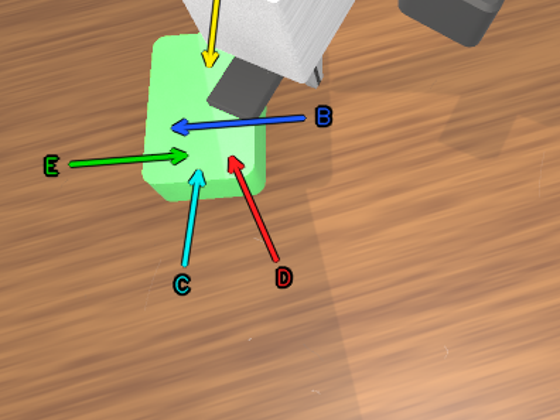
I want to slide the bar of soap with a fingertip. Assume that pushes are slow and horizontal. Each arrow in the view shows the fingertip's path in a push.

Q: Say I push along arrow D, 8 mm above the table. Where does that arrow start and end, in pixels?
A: From [276, 259] to [231, 158]

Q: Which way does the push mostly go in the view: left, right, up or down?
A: up

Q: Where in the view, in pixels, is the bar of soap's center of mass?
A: [208, 114]

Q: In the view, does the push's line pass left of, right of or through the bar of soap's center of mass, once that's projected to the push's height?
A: Through it

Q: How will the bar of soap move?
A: It slides along with almost no turn.
